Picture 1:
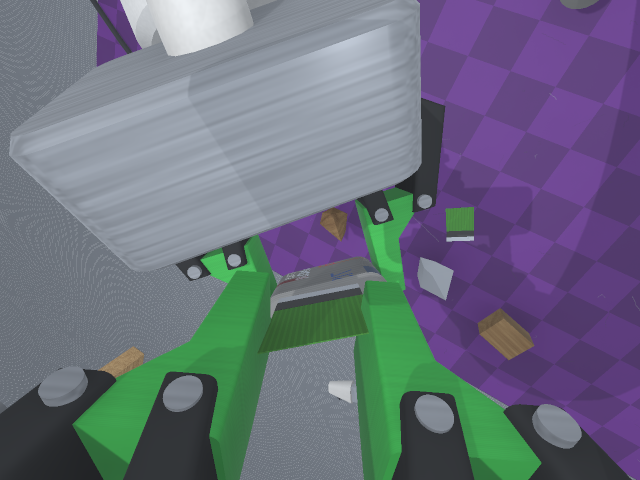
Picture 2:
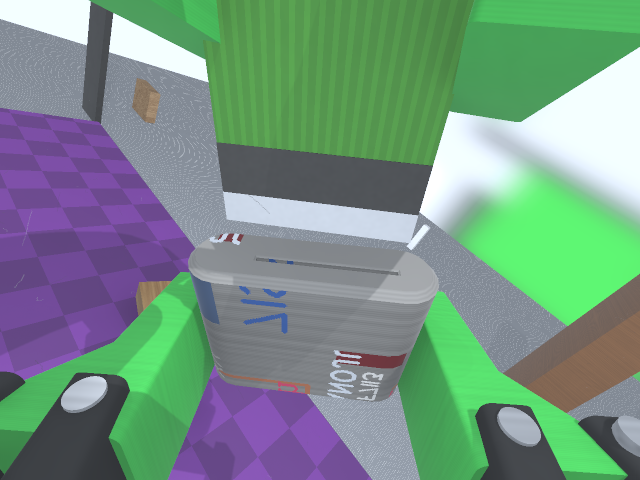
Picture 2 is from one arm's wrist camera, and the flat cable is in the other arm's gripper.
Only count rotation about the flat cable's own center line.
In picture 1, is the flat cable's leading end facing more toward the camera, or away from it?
Away
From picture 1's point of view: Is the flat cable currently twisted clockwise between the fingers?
No
